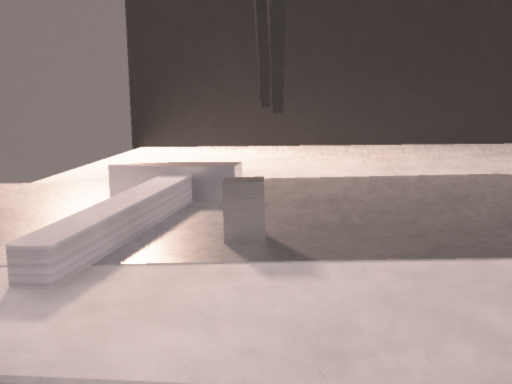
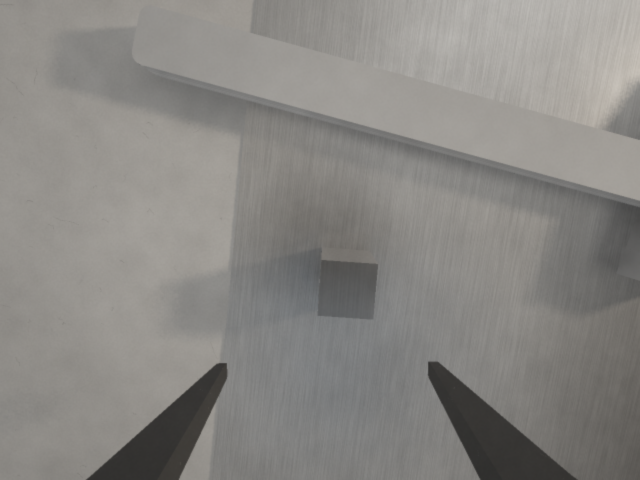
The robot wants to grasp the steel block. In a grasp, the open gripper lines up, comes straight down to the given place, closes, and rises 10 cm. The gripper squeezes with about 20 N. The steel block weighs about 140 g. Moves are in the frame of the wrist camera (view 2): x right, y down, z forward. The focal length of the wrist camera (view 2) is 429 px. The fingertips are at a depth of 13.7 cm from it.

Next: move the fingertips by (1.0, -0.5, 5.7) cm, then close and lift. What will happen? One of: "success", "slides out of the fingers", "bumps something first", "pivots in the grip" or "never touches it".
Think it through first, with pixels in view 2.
Open fingertips: (277, 321) and (419, 320)
Their height above the table: 1.6 cm
Way in: clear.
Between the pads: nothing. They close 0.4 cm to the side of it.
Answer: never touches it
